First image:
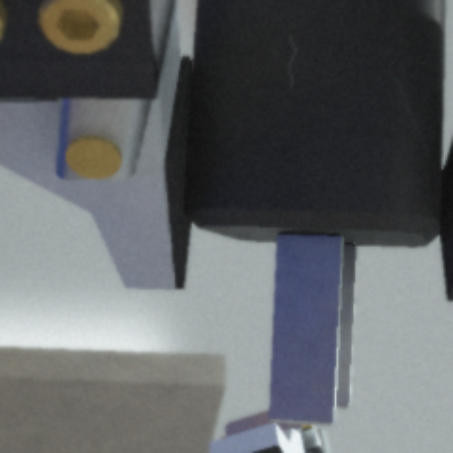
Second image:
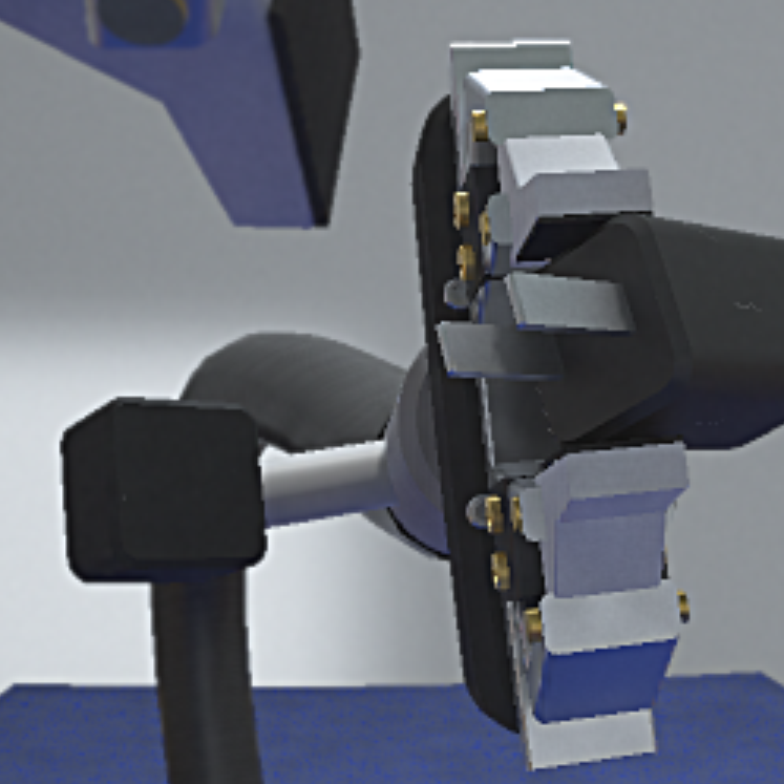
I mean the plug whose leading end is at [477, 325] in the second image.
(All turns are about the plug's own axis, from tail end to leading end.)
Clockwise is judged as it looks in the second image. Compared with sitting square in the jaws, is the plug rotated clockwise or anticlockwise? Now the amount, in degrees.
anticlockwise, 13.0 degrees

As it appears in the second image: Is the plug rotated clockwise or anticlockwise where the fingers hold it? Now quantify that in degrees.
anticlockwise, 13.0 degrees

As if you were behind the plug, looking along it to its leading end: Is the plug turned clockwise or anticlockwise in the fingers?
clockwise
